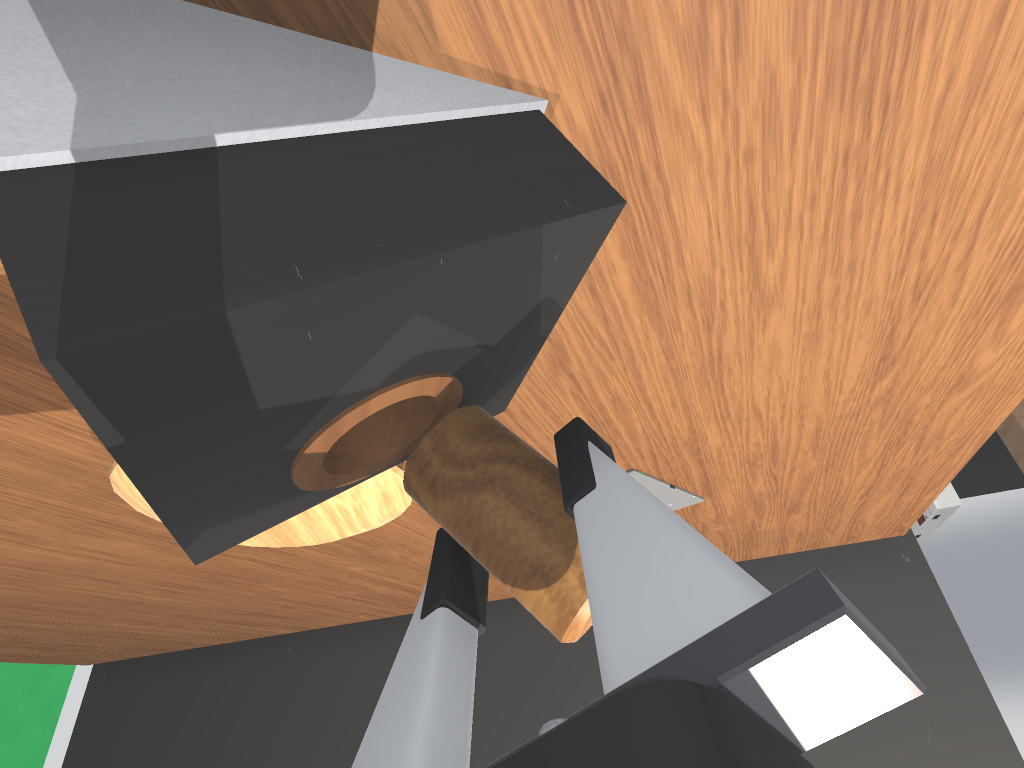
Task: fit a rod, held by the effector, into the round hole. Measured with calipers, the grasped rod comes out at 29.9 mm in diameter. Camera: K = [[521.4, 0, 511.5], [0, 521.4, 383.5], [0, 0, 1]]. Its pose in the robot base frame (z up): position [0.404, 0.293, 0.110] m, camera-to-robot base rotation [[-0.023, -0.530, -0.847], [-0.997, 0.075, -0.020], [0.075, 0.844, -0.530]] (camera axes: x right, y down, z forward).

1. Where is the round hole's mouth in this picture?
[384, 436]

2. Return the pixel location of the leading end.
[442, 447]

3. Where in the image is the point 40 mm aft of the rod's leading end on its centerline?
[555, 546]

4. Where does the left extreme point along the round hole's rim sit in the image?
[326, 472]

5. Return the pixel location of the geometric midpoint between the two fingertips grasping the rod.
[520, 491]

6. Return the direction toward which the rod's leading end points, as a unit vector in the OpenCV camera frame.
[-0.73, -0.53, 0.43]

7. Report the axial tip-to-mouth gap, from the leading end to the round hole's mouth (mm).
5.1 mm

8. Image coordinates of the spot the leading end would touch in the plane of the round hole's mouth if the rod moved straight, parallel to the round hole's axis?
[432, 432]

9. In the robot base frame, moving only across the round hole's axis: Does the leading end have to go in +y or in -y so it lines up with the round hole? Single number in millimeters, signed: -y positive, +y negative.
-8.9

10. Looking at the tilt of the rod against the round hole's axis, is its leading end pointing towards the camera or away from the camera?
Away

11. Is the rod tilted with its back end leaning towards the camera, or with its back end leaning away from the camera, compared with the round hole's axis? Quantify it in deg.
Towards, 12°

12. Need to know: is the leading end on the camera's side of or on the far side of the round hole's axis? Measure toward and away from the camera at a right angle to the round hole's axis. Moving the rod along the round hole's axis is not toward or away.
Far side

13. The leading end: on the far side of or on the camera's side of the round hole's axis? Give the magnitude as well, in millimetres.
Far side, 17.0 mm

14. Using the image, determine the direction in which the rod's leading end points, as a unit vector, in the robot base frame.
[-0.07, 0.68, -0.73]

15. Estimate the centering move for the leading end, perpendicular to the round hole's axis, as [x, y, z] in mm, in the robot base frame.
[15.9, 8.9, 8.4]

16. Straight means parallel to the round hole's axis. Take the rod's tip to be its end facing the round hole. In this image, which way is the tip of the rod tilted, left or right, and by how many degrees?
Left, 13 degrees

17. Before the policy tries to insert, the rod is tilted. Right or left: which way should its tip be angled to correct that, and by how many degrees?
Right, 13 degrees

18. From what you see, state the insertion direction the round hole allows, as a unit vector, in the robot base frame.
[0.17, 0.50, -0.85]
